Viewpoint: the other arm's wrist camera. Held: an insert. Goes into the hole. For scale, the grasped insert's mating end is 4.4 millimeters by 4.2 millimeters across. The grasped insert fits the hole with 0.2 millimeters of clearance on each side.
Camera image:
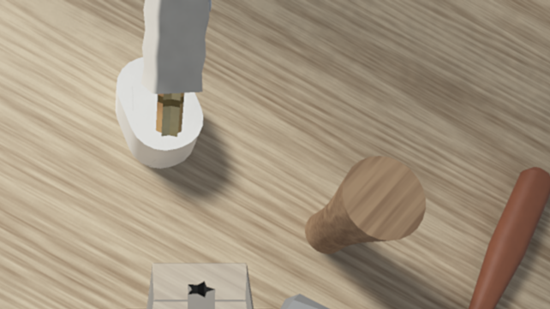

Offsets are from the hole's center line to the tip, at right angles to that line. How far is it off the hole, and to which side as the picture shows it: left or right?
5.2 mm to the left

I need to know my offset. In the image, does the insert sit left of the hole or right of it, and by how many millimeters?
Left of it, 5.2 mm

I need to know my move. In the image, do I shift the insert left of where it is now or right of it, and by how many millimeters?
Right of it, 5.2 mm

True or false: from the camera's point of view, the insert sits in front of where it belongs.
False

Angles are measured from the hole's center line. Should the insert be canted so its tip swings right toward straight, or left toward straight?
Right

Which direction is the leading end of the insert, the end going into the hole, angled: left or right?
left

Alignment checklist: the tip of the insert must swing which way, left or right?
right

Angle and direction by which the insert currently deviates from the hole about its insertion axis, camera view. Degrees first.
23° counterclockwise

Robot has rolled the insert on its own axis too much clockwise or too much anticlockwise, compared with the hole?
anticlockwise

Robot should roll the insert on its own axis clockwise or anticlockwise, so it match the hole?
clockwise
